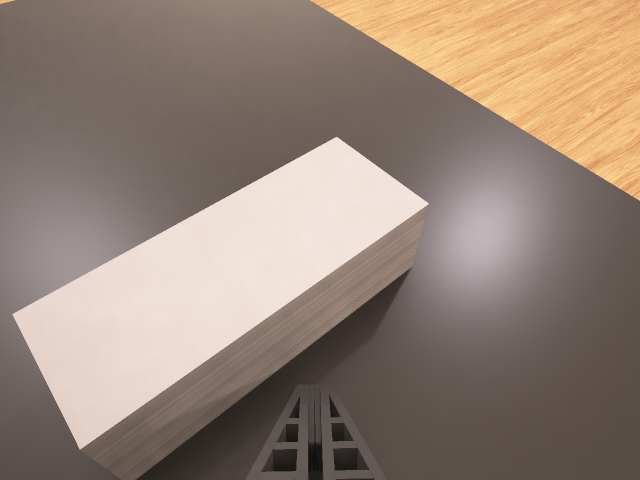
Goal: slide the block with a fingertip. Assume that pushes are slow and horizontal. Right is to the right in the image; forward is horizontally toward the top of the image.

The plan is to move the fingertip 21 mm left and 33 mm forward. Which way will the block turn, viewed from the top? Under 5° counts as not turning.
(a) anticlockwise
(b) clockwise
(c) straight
c
